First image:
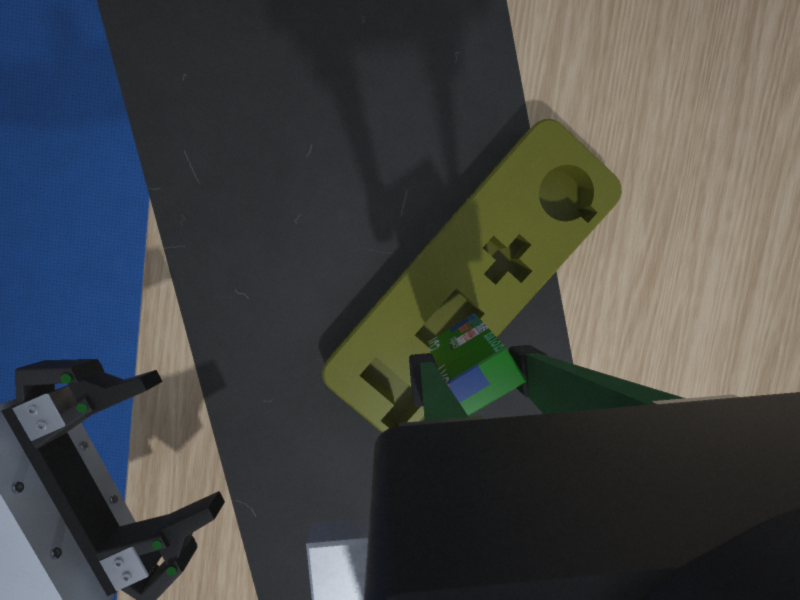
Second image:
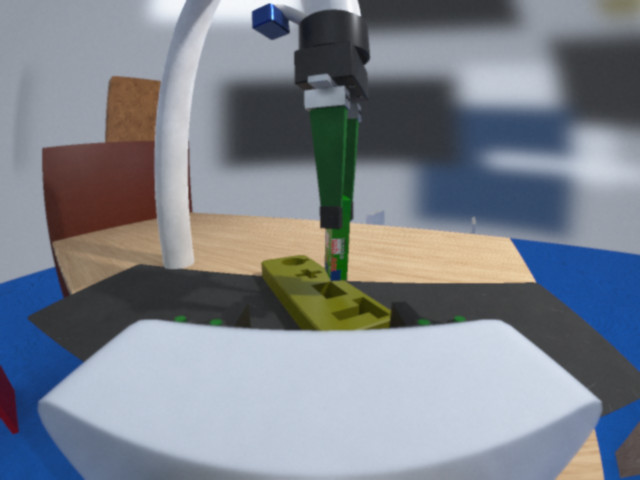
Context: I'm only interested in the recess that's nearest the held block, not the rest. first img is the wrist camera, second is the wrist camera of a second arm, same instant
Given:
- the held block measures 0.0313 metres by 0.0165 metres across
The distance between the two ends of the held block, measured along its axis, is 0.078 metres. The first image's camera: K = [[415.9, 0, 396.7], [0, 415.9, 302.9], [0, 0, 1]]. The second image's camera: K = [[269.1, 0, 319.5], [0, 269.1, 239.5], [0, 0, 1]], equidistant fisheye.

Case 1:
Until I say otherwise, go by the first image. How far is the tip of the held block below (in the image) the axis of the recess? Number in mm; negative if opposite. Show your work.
Tip at [458, 338], recess at [449, 324]
Gap along the axis ≈ 16.5 mm
Pushed straight in, it lands at [454, 334]
Its miss has a component of 9.9 px toward the bottom of the picture
Scale that way ≈ 1.6 px/mm
Offset = 9.9 / 1.6 = 6.2 mm
Answer: 6.2
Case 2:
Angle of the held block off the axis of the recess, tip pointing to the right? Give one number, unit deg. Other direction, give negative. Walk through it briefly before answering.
Tip at [458, 338]
50 mm back along its center line: [471, 364]
If it were straight, that would be at [477, 357]
The difference has a component of 5.9 px to the left
At about 2.16 px/mm, that's 5.9 / 2.16 = 2.7 mm
Its rear end leans asin(2.7 / 50) = 3° that way, so its tip points to the right
Answer: 3
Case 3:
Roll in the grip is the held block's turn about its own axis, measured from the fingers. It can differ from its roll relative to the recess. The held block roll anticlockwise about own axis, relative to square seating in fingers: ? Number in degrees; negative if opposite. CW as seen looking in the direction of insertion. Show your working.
Across its tip, its midline runs from [437, 352] to [481, 325]
Square in the fingers, that would run from [433, 340] to [484, 337]
So it's rolled about 29° anticlockwise
Answer: 29
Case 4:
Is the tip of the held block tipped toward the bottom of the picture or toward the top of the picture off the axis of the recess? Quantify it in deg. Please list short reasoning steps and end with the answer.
Tip at [458, 338]
50 mm back along its center line: [471, 364]
If it were straight, that would be at [477, 357]
The difference has a component of 6.7 px toward the bottom of the picture
At about 2.14 px/mm, that's 6.7 / 2.14 = 3.1 mm
Its rear end leans asin(3.1 / 50) = 4° that way, so its tip points toward the top of the picture
Answer: 4° up
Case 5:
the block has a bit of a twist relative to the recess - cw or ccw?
cw
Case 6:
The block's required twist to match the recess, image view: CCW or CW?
CCW
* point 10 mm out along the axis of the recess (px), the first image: [452, 326]
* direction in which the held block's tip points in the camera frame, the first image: [0.03, -0.15, 0.99]
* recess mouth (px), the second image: [328, 289]
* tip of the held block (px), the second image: [335, 274]
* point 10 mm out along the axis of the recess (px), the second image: [328, 280]
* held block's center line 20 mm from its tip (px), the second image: [336, 255]
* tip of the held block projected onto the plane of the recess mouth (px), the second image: [335, 289]
